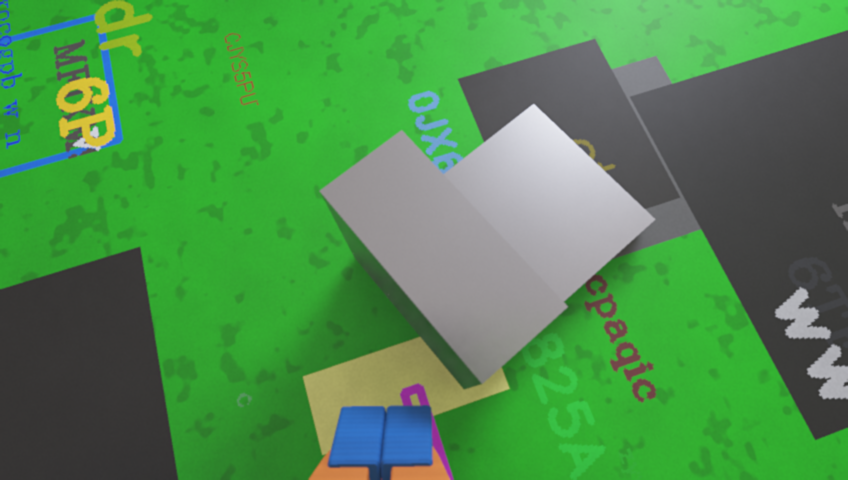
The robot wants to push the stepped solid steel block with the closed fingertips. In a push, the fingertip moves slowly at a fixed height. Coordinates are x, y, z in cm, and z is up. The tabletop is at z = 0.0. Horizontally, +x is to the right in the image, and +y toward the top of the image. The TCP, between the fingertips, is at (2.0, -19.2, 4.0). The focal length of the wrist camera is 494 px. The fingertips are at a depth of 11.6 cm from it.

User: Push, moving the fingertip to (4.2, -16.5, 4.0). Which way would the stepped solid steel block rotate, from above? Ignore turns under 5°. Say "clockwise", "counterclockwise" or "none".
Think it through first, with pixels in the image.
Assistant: The push goes from (386, 417) to (476, 305).
In the image, it goes mostly up.
The center of mass is at (469, 254). Projected to the push's height, it's at (475, 234).
The push's line passes right of the center of mass.
Pushing up, right of the center of mass, turns it counterclockwise.
Answer: counterclockwise

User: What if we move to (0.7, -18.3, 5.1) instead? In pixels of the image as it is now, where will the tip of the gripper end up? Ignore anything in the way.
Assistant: (324, 375)

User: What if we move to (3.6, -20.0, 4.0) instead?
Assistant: (457, 455)

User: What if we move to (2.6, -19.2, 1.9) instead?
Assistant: (414, 414)

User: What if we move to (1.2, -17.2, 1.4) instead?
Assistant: (367, 345)

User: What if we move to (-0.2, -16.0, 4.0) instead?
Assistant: (302, 286)
